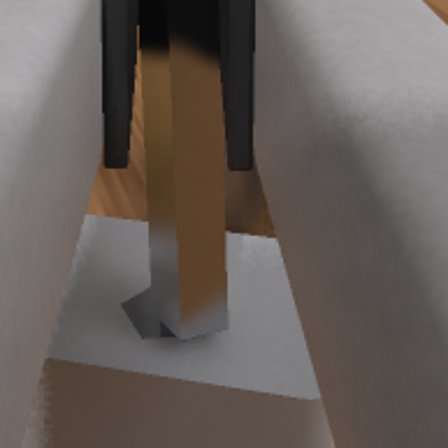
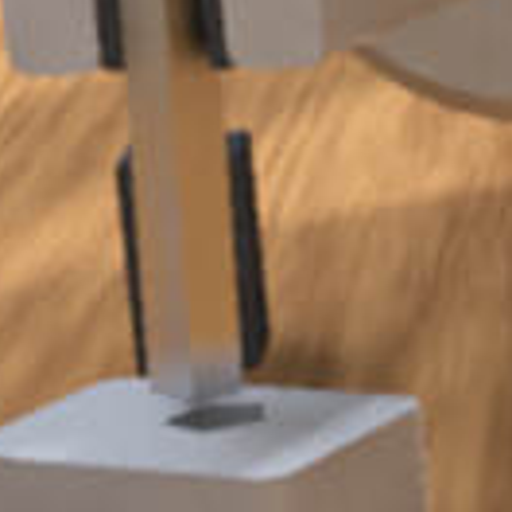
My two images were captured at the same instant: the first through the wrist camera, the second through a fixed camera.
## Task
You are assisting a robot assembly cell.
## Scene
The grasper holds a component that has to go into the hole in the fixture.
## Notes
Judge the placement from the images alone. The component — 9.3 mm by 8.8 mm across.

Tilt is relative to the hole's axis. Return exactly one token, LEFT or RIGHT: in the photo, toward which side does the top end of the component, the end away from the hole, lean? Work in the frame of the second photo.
RIGHT

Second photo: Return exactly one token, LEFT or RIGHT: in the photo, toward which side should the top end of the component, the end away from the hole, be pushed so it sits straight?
LEFT

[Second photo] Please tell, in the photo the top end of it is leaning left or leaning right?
right

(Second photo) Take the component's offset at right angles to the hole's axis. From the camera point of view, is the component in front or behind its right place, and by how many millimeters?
Behind, 4 mm

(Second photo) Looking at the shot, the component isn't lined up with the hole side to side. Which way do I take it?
Right
